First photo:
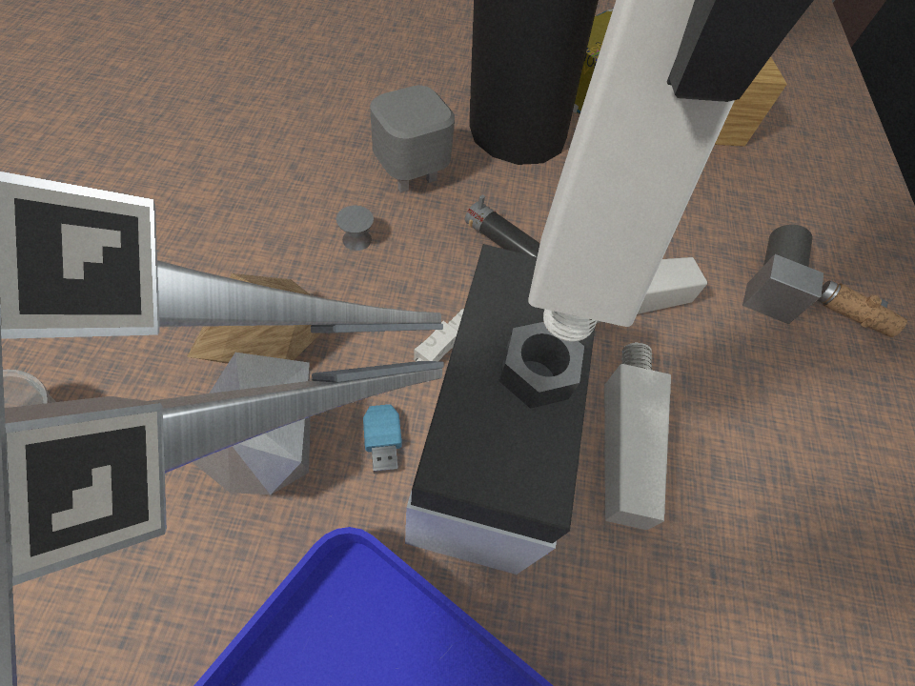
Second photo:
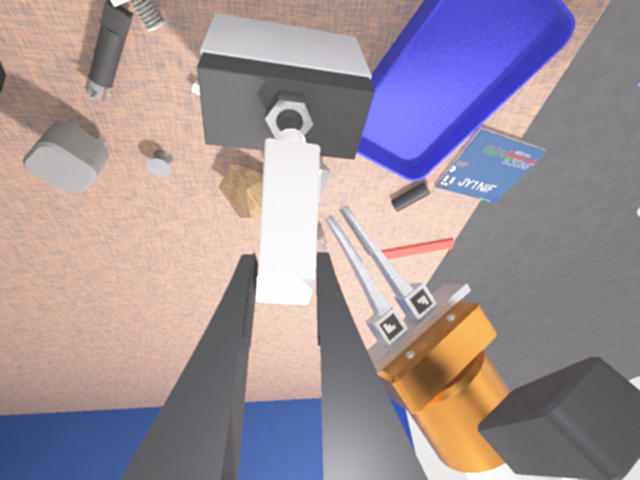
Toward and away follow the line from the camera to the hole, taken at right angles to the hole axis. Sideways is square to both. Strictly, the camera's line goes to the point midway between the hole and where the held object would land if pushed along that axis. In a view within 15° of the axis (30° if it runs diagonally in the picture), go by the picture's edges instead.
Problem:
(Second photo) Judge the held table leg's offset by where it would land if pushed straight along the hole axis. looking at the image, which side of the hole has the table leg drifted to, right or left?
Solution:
right
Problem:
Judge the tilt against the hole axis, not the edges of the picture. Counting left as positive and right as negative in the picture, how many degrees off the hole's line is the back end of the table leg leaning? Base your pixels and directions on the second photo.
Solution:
3°
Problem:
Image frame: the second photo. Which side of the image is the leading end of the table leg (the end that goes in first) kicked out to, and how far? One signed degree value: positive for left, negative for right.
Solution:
-3°
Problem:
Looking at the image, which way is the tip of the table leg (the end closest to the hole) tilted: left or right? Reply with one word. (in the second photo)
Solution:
right
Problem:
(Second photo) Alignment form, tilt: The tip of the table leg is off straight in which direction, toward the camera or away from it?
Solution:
The tip is off straight by 3° toward the camera.
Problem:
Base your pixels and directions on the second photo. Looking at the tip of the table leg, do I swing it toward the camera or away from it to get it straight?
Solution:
Away
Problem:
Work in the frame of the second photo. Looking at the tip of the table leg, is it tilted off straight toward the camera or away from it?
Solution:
Toward
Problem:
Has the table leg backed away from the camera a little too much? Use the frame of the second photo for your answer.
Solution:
No
